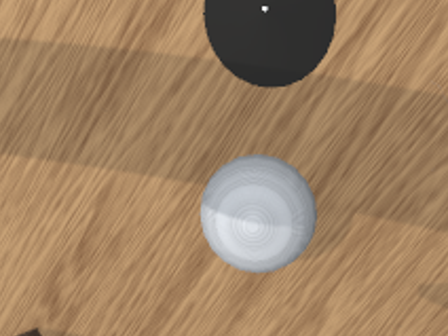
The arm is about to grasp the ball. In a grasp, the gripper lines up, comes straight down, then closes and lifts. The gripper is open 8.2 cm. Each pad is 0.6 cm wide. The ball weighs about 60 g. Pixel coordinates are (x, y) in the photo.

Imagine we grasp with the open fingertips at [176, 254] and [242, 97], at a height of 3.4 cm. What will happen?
A finger catches its edge, and pushes it aside.
